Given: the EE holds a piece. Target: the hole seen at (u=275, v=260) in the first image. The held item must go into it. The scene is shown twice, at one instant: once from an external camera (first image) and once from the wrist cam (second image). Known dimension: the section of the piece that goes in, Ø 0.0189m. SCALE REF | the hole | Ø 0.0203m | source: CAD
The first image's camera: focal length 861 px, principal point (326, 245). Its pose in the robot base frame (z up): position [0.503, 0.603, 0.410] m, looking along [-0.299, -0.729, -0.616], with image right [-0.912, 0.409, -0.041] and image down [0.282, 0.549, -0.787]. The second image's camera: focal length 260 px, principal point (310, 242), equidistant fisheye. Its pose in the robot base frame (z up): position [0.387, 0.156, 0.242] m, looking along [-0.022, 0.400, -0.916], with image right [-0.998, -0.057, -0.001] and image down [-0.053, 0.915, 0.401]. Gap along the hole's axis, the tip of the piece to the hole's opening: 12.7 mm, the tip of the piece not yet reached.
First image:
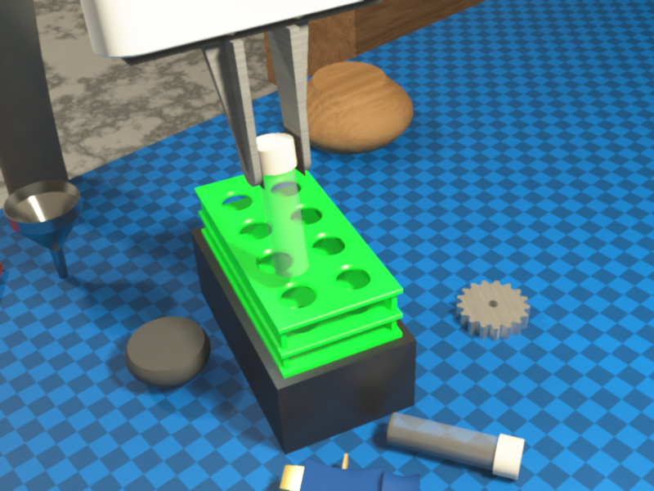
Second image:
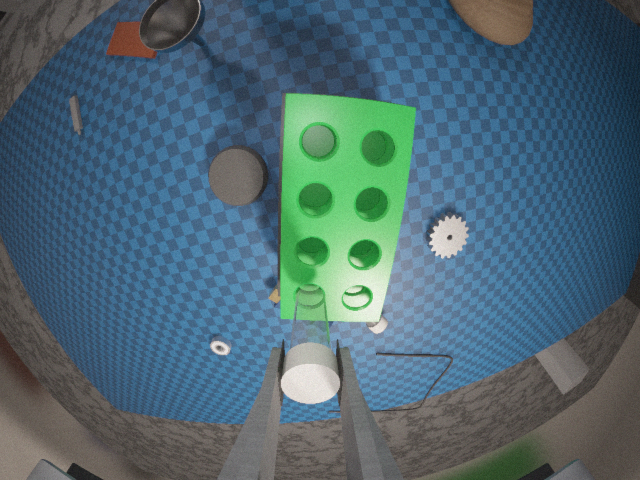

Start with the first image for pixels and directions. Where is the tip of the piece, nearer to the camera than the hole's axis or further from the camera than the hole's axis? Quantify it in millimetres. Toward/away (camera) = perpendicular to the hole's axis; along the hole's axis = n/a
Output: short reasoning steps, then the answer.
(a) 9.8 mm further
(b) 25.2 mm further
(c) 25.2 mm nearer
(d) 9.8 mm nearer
The first image: tip at (291, 269), hole at (275, 260)
The second image: tip at (310, 298), hole at (312, 252)
Let g be the gap along the axis, d the offset away from the first image's camera, and s the offset to the right in the first image
s ≈ 8.9 mm
In the first image it looks -5.9 mm out along the axis: 0.78 g + 0.63 d - 0.01 s = -5.9
In the second image it looks 29.6 mm out along the axis: 0.44 g - 0.83 d + 0.34 s = 29.6
Solving: g = 12.9 mm, d = -25.2 mm
=> c
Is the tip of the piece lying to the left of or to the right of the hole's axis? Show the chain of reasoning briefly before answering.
Tip at (291, 269), hole at (275, 260)
Gap along the axis ≈ 12.7 mm
Pushed straight in, it lands at (293, 286)
Its miss has a component of 15.5 px to the right
Scale that way ≈ 1.74 px/mm
Offset = 15.5 / 1.74 = 8.9 mm
=> Right
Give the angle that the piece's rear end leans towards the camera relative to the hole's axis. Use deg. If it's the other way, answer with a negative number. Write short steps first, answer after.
If it were straight, the piece would be seen about 51° from end-on
It's seen about 59° from end-on
Its rear end leans 59 - 51 = 8° further from the camera, so its tip points nearer to the camera
=> -8
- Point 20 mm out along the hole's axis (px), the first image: (272, 233)
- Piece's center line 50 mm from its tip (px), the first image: (278, 188)
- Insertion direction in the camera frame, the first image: [0.04, 0.79, 0.62]
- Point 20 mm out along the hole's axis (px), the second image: (312, 268)
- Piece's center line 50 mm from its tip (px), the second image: (310, 345)
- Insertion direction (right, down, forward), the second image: [0.00, -0.40, 0.92]
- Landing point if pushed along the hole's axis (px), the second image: (310, 287)
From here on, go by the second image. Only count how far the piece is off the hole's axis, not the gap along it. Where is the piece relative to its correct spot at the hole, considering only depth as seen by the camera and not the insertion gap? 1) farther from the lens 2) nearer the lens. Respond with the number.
1
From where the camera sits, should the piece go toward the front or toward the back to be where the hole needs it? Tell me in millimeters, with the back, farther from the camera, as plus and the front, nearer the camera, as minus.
-26.7 mm
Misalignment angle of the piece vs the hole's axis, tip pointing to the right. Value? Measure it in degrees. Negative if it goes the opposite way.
0
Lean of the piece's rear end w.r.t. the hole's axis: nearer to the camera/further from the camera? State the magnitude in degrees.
Nearer, 10°
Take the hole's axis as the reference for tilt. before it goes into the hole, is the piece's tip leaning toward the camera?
no
